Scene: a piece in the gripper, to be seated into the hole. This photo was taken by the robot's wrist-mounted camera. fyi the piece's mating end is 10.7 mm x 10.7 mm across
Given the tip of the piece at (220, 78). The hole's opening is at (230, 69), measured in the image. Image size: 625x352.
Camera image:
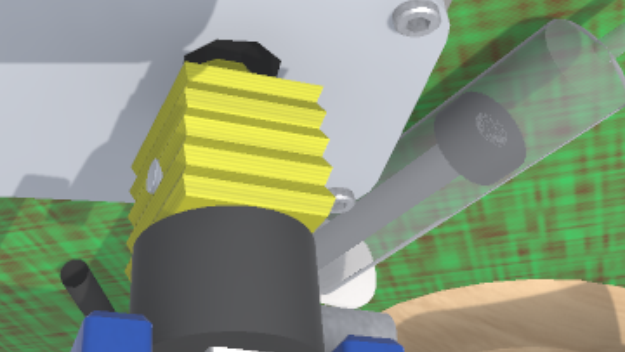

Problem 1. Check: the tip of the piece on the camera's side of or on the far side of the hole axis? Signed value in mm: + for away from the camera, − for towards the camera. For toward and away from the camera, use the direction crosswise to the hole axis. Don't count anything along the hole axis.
+1.5
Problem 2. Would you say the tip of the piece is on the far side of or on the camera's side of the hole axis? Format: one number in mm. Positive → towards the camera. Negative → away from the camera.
-1.5
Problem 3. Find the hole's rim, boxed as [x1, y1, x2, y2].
[183, 40, 278, 96]
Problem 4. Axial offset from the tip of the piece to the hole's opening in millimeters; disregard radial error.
0.3 mm
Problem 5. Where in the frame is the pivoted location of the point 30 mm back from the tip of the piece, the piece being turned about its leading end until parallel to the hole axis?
(226, 305)
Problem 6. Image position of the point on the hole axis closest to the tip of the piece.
(230, 71)
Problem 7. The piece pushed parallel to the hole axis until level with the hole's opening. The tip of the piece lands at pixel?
(220, 76)
